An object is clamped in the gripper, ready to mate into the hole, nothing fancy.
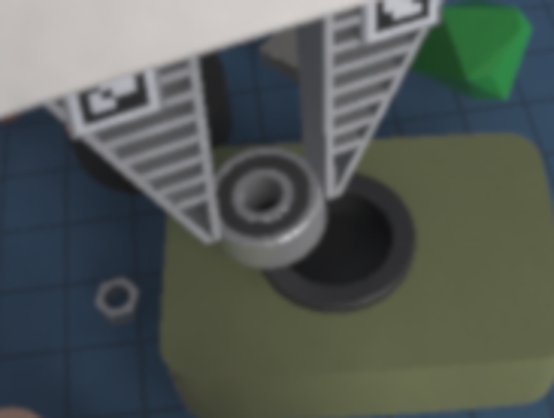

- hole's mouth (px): [335, 234]
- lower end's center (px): [270, 218]
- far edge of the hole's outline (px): [329, 188]
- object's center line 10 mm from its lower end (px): [262, 194]
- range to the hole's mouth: 20.0 cm
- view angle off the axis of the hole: 32°
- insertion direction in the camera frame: [0.02, 0.62, 0.78]
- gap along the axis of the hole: 1.4 mm
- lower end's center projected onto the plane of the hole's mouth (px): [271, 222]
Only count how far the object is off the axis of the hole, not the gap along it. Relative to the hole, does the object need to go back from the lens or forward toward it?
Forward toward the lens, 4.8 mm.
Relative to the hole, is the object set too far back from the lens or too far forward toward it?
Too far back from the lens, 4.8 mm.
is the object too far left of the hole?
yes
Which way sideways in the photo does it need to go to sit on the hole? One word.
right
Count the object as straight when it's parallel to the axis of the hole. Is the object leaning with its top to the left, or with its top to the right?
Top to the left
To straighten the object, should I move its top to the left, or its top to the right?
Top to the right
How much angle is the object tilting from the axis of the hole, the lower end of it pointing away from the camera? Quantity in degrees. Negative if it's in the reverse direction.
2
